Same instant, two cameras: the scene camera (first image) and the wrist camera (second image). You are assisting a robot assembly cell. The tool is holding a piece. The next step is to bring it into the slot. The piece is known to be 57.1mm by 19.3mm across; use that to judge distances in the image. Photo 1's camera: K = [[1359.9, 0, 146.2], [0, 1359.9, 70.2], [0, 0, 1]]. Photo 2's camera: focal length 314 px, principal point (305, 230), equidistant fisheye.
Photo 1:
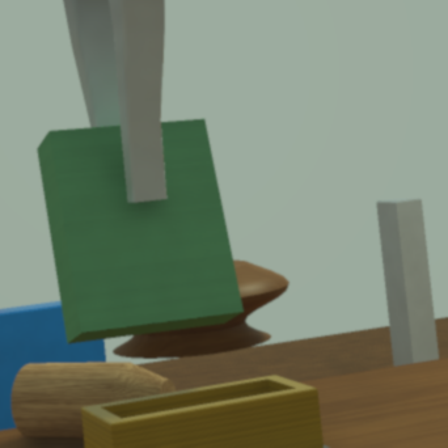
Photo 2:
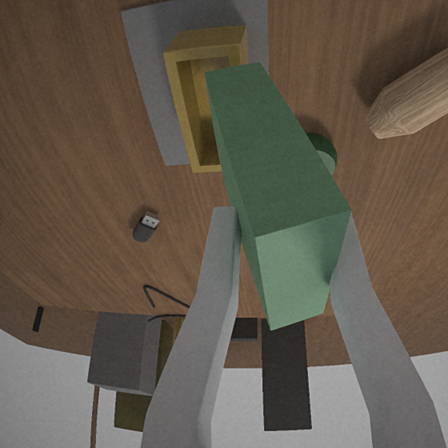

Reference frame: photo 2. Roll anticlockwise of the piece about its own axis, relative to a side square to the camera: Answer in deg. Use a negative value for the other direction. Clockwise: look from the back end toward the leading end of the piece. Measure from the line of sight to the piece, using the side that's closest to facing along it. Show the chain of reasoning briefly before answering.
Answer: Across its leading end, its midline runs from (215, 137) to (262, 126)
Square to the camera, that would run from (216, 140) to (261, 122)
So it's rolled about 11° clockwise
Answer: -11
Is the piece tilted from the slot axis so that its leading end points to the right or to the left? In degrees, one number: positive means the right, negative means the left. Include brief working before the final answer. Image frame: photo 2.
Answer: Leading end at (239, 131)
50 mm back along its center line: (277, 230)
If it were straight, that would be at (226, 236)
The difference has a component of 48.8 px to the right
At about 3.42 px/mm, that's 48.8 / 3.42 = 14.3 mm
Its back end leans asin(14.3 / 50) = 17° that way, so its leading end points to the left
Answer: -17
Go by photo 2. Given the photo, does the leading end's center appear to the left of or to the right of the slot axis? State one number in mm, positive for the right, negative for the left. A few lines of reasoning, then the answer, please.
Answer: Leading end at (239, 131), slot at (211, 117)
Gap along the axis ≈ 22.1 mm
Pushed straight in, it lands at (243, 102)
Its miss has a component of 28.3 px to the right
Scale that way ≈ 2.17 px/mm
Offset = 28.3 / 2.17 = 13.0 mm
Answer: +13.0
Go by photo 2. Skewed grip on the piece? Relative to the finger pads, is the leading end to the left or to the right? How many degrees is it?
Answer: Left, 17 deg
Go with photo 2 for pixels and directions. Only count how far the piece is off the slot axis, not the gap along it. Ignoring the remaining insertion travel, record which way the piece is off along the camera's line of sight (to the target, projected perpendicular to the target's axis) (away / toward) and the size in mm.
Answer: Toward, 11.3 mm
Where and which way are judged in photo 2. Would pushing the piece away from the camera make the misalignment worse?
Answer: No
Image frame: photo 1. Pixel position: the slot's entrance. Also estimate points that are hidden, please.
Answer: (198, 397)
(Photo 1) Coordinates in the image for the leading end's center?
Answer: (155, 327)
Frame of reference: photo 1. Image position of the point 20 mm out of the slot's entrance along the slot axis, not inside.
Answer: (192, 336)
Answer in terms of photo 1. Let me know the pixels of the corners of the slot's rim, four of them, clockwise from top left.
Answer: (100, 407), (268, 378), (296, 388), (121, 418)
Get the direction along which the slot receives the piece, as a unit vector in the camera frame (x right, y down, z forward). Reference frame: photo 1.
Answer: [0.10, 0.99, -0.05]
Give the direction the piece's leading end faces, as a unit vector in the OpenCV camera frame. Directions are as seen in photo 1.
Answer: [0.17, 0.93, -0.33]
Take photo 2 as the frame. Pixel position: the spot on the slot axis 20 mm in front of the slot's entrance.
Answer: (203, 143)
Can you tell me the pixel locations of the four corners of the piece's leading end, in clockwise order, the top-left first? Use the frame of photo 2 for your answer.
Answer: (204, 72), (259, 61), (265, 176), (225, 186)
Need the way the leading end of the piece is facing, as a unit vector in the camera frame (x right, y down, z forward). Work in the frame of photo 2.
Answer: [-0.36, -0.78, 0.52]
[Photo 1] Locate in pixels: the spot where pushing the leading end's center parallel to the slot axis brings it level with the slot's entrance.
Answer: (162, 394)
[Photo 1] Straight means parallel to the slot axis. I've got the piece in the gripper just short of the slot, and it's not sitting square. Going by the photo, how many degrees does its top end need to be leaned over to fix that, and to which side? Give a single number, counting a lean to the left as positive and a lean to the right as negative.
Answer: -5°
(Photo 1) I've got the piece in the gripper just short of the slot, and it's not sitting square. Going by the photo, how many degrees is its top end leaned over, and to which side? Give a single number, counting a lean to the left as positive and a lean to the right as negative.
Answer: 5°
